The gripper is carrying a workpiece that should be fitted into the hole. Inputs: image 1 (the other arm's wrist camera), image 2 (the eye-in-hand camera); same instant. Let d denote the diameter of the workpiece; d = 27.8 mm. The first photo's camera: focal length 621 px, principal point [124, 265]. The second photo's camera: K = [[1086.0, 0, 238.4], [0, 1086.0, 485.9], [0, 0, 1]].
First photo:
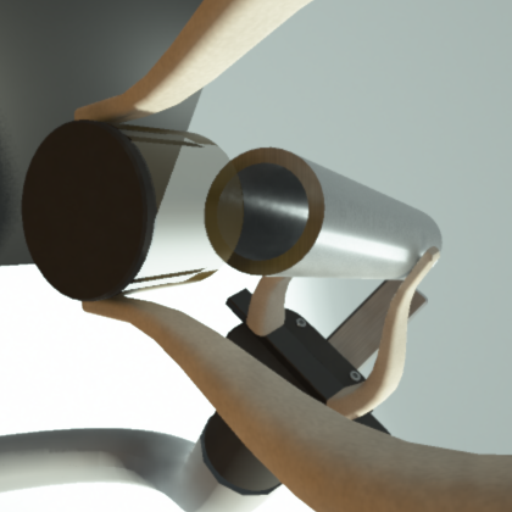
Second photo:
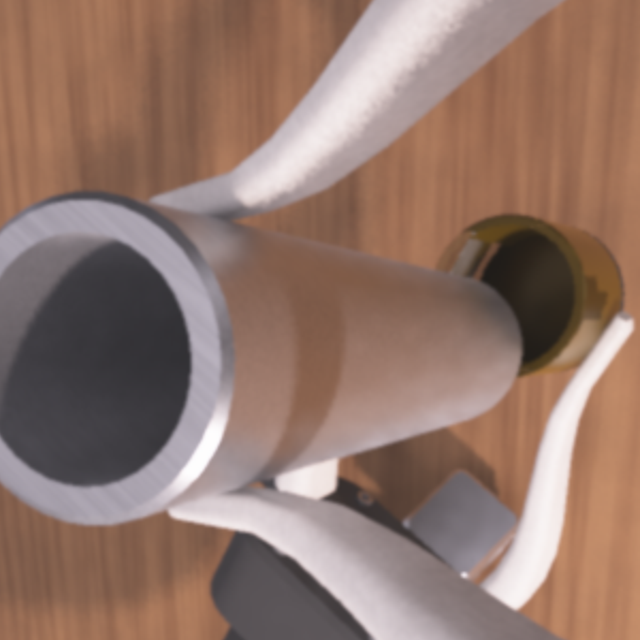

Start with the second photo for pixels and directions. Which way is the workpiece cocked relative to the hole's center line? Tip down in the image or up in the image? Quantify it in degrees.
1° down

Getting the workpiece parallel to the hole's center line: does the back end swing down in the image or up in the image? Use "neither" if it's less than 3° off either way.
neither

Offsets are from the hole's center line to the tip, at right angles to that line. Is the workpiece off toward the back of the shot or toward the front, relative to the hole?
Toward the back

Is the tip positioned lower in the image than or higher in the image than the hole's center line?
Lower

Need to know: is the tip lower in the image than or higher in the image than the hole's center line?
Lower

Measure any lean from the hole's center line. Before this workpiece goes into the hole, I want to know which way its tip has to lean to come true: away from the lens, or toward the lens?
Toward the lens

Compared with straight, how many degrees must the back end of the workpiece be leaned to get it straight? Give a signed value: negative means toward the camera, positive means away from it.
+9°

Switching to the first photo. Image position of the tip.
[260, 211]

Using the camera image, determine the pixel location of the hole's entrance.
[179, 209]

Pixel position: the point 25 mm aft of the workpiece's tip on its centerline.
[302, 221]

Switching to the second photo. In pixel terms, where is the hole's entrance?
[503, 297]

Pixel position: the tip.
[447, 349]

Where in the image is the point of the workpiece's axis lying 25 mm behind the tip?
[412, 350]

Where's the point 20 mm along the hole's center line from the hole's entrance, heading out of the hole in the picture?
[465, 295]

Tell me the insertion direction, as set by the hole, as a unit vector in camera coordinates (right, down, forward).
[0.54, -0.13, 0.83]

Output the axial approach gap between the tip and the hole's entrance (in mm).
13.7

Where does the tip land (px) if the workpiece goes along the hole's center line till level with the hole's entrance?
[473, 347]

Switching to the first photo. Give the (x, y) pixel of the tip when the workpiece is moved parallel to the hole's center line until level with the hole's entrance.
[225, 213]

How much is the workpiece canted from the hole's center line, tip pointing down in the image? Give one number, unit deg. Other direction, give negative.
-6

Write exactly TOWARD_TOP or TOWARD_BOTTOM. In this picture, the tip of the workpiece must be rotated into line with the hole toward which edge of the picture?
TOWARD_BOTTOM

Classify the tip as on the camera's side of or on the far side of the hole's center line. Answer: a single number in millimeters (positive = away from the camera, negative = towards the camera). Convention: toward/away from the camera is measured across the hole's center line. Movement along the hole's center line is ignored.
-11.4
